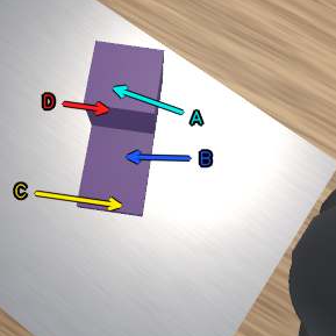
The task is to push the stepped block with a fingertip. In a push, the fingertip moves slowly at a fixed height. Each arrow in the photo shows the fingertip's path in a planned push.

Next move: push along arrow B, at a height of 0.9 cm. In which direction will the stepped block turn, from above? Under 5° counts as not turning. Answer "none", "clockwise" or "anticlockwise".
clockwise
